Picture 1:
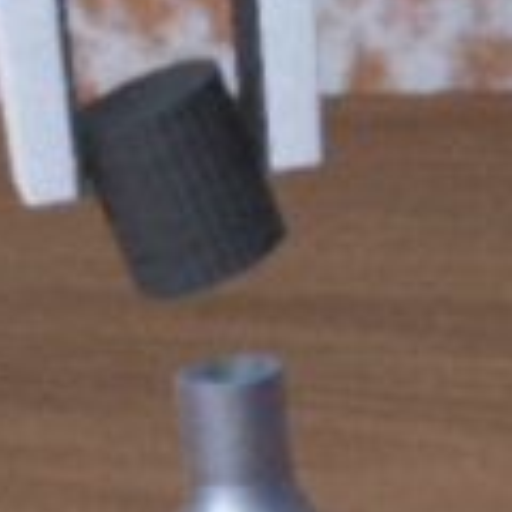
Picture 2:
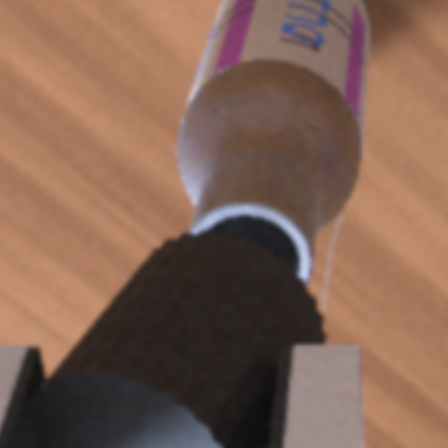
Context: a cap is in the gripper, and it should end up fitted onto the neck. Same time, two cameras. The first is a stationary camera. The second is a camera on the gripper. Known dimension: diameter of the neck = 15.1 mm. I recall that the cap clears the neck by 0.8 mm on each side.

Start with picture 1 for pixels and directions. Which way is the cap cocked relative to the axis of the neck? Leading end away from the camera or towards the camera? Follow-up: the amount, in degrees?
7° away
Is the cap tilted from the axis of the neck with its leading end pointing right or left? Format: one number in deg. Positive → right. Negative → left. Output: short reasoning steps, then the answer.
Leading end at (211, 259)
20 mm back along its center line: (154, 127)
If it were straight, that would be at (195, 111)
The difference has a component of 42.0 px left
At about 7.56 px/mm, that's 42.0 / 7.56 = 5.6 mm
Its tail end leans asin(5.6 / 20) = 16° that way, so its leading end points right
Answer: 16
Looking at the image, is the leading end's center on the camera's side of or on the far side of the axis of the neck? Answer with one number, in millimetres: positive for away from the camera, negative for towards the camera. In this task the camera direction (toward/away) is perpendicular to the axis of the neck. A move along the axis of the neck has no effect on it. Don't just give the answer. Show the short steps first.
Picture 1: leading end at (211, 259), neck at (227, 369)
Picture 2: leading end at (231, 317), neck at (248, 261)
Let g be the gap along the axis, d the offset away from picture 1's camera, and s the offset to the right in picture 1
s ≈ -0.5 mm
In picture 1 it looks 15.0 mm out along the axis: 0.97 g + 0.25 d = 15.0
In picture 2 it looks 6.2 mm out along the axis: 0.5 g - 0.86 d - 0.06 s = 6.2
Solving: g = 15.1 mm, d = 1.6 mm
Answer: 1.6
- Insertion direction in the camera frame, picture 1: [0.13, 0.94, 0.33]
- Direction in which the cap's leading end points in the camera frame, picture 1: [0.41, 0.82, 0.40]
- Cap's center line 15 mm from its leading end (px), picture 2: (172, 402)
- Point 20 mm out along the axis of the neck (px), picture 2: (229, 355)
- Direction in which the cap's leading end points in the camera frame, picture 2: [0.30, -0.60, 0.74]
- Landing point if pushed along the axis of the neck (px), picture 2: (245, 248)
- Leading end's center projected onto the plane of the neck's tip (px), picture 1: (223, 366)
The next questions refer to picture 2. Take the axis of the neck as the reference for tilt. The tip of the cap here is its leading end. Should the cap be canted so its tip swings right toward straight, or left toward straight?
Left
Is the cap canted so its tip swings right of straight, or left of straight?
Right
